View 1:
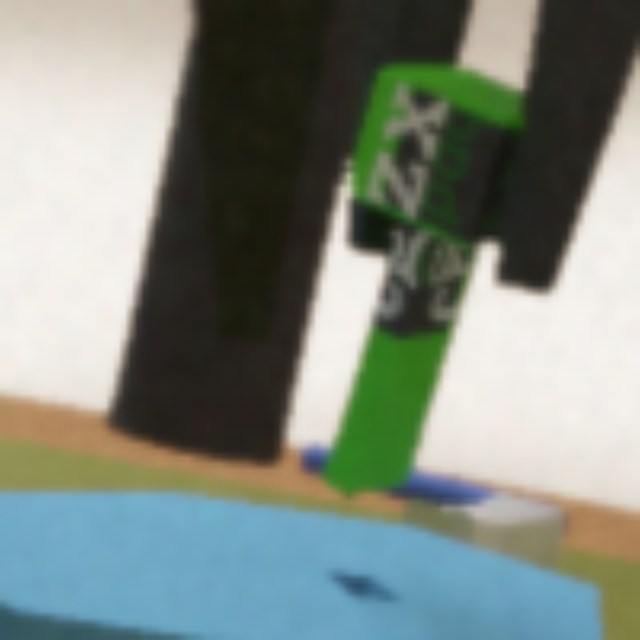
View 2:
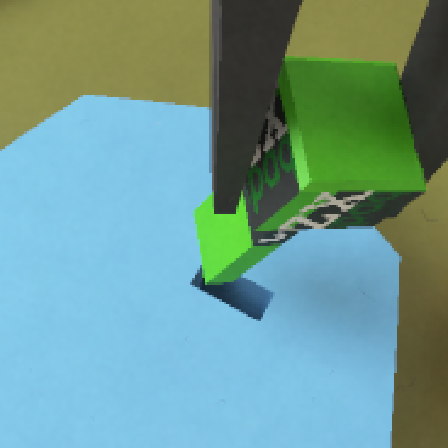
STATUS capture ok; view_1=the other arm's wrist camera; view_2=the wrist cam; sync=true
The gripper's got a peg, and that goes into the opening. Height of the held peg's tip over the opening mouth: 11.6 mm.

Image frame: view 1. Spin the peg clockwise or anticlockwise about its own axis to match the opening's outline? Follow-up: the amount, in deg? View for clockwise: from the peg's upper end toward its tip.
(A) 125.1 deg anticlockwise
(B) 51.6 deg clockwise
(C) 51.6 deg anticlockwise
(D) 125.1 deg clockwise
C
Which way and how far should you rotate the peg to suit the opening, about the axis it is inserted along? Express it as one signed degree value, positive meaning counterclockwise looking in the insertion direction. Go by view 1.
+51.6°
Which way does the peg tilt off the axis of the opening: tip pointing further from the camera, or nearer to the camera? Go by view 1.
Further
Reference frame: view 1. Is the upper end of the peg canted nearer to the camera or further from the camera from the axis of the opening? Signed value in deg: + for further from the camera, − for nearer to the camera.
-13.3
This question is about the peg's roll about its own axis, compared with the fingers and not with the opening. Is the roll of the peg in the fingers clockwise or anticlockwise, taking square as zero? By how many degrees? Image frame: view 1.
Anticlockwise, 7.3 deg
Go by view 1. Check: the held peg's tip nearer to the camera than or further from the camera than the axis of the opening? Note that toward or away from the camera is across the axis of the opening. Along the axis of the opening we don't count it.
Further
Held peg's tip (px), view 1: (364, 485)
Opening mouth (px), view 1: (363, 586)
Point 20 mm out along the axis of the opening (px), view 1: (384, 426)
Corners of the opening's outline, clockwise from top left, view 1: (323, 572), (369, 575), (404, 601), (356, 598)
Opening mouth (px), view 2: (232, 288)
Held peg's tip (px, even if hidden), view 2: (210, 248)
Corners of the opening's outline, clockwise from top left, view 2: (206, 256), (274, 293), (259, 321), (190, 284)
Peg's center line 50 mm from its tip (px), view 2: (346, 127)
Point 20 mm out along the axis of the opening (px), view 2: (244, 246)
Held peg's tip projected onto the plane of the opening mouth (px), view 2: (205, 272)
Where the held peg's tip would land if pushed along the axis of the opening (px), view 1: (352, 576)
